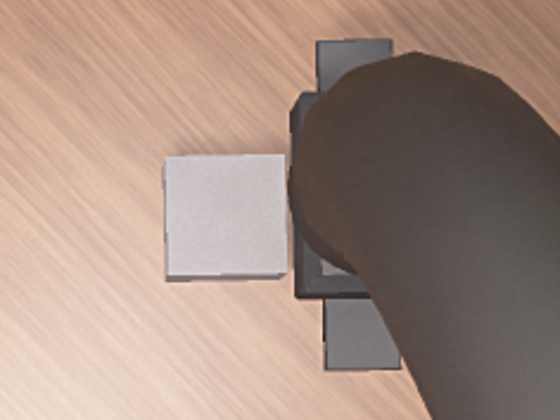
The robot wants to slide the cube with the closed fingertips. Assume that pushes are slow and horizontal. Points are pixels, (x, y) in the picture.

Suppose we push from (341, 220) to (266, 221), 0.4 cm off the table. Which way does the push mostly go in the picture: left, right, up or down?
left

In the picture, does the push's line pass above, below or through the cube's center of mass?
Through it

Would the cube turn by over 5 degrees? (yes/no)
no
